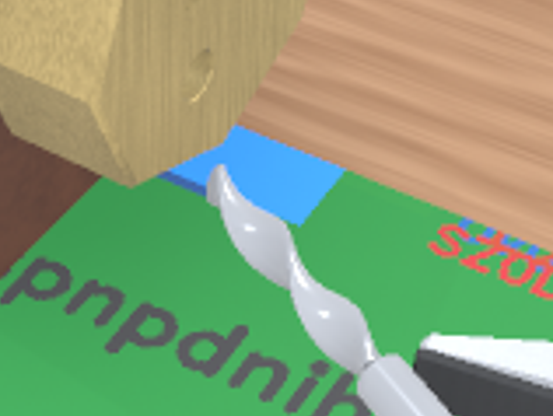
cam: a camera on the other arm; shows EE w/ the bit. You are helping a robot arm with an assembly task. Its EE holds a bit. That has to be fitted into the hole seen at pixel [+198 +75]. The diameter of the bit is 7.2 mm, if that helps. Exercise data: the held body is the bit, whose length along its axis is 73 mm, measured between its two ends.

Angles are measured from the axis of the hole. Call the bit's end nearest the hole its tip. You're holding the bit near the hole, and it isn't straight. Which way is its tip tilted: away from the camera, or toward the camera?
away
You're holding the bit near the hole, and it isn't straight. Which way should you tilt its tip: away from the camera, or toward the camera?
toward
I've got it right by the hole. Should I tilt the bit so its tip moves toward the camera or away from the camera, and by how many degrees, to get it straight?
Tip toward the camera, 19°
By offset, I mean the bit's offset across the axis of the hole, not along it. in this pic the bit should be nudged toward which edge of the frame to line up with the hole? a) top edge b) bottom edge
a
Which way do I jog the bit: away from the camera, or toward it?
away
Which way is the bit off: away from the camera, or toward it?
toward
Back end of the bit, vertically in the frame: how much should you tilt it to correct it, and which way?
19°, up
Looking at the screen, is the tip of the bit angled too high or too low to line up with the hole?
Too high
